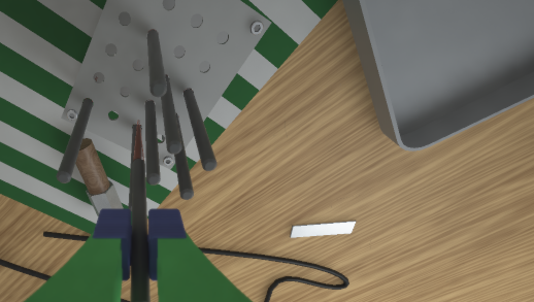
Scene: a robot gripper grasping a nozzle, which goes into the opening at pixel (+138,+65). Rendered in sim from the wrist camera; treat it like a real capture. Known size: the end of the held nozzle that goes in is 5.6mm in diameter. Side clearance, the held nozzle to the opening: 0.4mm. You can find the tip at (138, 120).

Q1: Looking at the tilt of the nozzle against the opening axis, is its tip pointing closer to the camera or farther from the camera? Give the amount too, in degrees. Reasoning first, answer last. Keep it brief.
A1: If it were straight, the nozzle would be seen about 24° from end-on
It's seen about 24° from end-on
Its rear end leans 24 - 24 = 0°
So: 0 degrees

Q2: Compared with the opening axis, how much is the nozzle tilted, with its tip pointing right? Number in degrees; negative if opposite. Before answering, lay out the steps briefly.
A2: Tip at (138, 120)
50 mm back along its center line: (138, 166)
If it were straight, that would be at (137, 165)
The difference has a component of 1.5 px right
At about 2.16 px/mm, that's 1.5 / 2.16 = 0.7 mm
Its rear end leans asin(0.7 / 50) = 1° that way, so its tip points left
So: -1

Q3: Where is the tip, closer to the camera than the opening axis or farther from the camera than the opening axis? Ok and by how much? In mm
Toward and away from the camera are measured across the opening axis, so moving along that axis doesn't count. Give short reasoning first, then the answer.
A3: Tip at (138, 120), opening at (138, 65)
Gap along the axis ≈ 9.8 mm
Pushed straight in, it lands at (138, 113)
Its miss has a component of 47.9 px farther from the camera
Scale that way ≈ 1.76 px/mm
Offset = 47.9 / 1.76 = 27.2 mm
So: farther, 27.2 mm

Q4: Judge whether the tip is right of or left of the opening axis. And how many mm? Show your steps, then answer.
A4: Tip at (138, 120), opening at (138, 65)
Gap along the axis ≈ 9.8 mm
Pushed straight in, it lands at (138, 113)
Its miss has a component of 1.5 px right
Scale that way ≈ 1.74 px/mm
Offset = 1.5 / 1.74 = 0.9 mm
So: right, 0.9 mm
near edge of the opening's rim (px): (138, 59)
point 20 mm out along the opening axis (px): (137, 76)
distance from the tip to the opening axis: 27.3 mm
